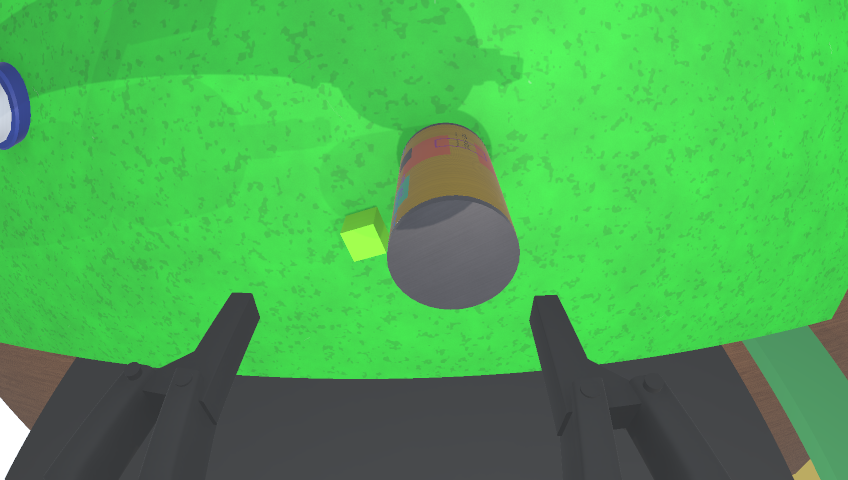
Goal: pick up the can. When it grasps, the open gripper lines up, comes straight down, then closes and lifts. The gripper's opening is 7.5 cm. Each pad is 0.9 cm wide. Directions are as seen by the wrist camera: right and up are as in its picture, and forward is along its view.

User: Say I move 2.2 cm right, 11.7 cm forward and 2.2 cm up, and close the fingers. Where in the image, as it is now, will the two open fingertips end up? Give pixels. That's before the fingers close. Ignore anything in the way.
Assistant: [379, 232] and [517, 232]

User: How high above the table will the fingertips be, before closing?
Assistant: 9.8 cm

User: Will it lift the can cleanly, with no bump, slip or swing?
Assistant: Yes.
